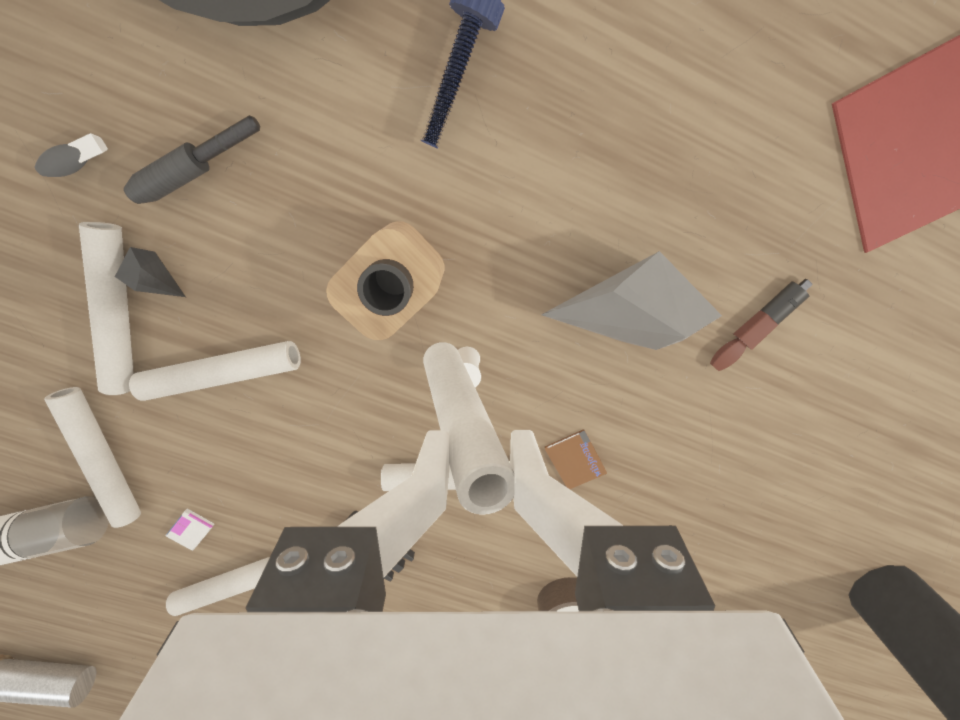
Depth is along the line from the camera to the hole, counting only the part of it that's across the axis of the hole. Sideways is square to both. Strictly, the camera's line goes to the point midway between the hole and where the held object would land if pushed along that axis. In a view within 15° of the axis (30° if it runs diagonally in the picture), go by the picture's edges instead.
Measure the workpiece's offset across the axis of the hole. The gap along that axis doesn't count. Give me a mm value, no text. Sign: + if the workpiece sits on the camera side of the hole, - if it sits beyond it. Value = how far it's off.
-13
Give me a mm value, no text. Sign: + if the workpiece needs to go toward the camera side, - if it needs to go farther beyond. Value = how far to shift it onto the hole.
13
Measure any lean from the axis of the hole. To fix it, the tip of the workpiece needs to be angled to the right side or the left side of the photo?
It needs to be angled to the right side.
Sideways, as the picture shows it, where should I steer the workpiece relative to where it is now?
Further left
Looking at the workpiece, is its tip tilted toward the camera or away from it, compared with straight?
away
